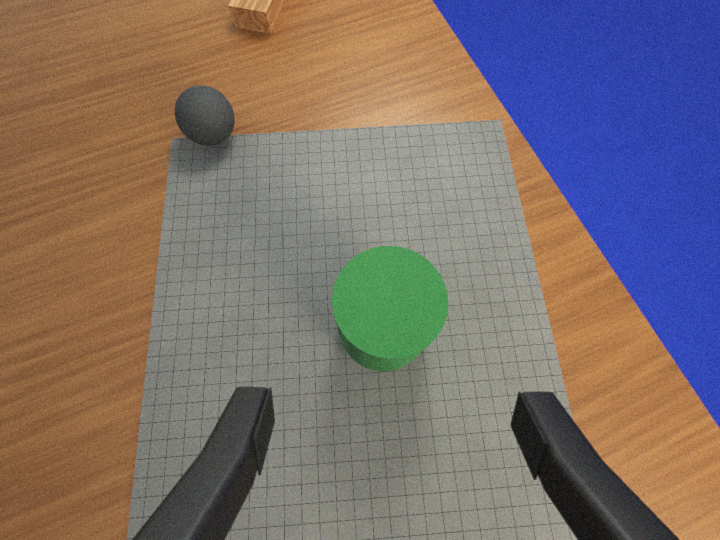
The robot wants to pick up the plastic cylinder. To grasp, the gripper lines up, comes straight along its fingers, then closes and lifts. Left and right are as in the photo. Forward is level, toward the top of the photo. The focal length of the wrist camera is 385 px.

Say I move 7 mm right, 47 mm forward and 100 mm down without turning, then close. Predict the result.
It's held firmly, and lifts cleanly.

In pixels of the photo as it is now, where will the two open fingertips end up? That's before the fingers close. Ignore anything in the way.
(327, 319) and (449, 321)

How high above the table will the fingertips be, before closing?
41 mm
